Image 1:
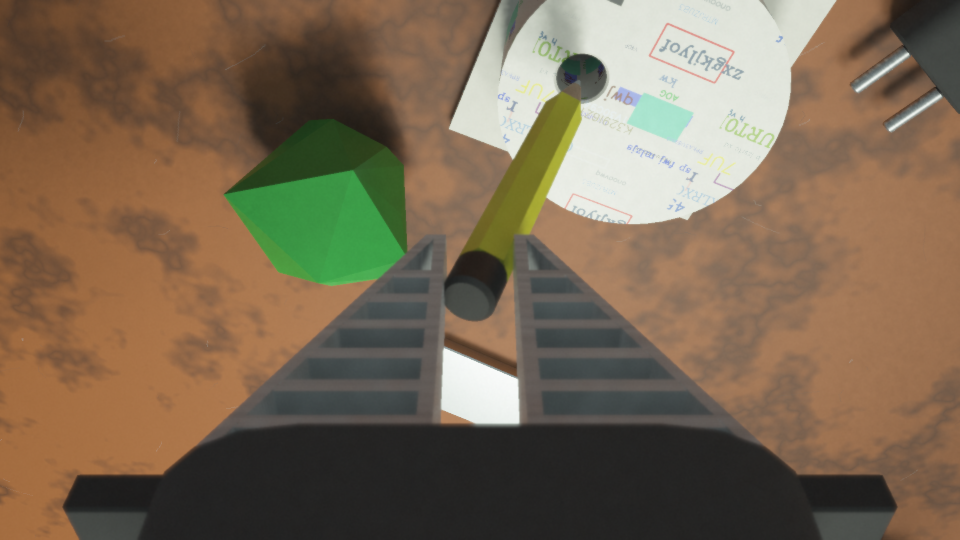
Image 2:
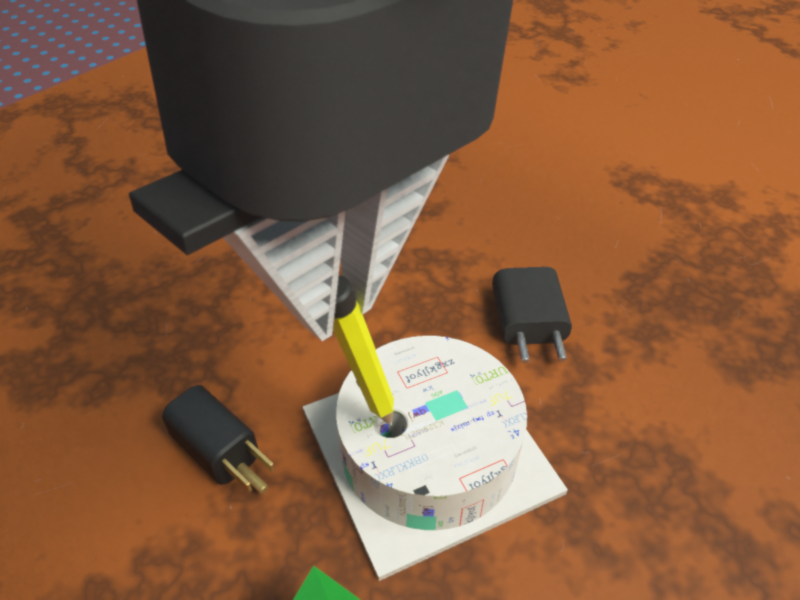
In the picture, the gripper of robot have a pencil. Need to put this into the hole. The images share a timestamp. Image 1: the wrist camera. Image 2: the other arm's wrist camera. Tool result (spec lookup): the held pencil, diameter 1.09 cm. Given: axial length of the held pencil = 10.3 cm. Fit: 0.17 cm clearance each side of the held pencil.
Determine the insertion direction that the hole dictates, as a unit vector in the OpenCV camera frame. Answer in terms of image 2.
[0.00, 0.68, 0.73]

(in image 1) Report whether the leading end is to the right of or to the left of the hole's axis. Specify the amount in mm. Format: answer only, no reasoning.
1 mm left

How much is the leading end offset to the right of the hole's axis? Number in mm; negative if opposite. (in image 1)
-1

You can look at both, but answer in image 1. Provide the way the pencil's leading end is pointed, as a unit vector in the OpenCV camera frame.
[0.30, -0.58, 0.76]

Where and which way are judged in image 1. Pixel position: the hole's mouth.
[581, 78]

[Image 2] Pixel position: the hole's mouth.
[390, 422]

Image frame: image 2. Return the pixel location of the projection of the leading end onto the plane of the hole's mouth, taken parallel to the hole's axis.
[390, 425]

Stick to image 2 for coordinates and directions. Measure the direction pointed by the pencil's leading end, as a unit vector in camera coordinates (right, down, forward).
[0.16, 0.55, 0.82]

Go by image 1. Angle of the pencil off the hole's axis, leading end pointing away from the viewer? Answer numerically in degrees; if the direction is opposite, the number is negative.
+2

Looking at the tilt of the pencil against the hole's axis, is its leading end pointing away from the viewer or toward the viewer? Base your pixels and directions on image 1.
away

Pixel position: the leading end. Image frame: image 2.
[390, 424]

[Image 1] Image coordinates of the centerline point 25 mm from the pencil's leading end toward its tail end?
[558, 120]

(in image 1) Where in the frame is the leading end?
[578, 81]

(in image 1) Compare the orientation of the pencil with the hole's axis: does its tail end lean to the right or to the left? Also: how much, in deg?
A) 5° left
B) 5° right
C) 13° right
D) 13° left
D

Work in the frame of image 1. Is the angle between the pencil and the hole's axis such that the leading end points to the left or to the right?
right

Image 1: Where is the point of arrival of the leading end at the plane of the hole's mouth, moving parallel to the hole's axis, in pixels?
[578, 81]

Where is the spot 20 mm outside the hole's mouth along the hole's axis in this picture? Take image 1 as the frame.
[583, 110]

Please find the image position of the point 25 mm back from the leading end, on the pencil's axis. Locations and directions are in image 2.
[379, 399]

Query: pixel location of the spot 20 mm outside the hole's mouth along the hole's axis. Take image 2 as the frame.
[389, 395]

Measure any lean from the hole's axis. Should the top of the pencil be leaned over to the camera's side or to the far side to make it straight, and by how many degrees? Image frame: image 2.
To the far side, 9 degrees.

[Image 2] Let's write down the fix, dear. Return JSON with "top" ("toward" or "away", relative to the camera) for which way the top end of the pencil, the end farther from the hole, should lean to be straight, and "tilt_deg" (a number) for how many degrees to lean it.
{"top": "away", "tilt_deg": 9}

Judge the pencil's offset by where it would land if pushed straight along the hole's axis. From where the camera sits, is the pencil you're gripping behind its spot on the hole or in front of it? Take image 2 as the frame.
In front

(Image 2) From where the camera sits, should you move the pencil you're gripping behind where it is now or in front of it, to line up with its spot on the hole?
Behind

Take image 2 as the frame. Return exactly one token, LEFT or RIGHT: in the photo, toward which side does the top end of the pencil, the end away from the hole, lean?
LEFT
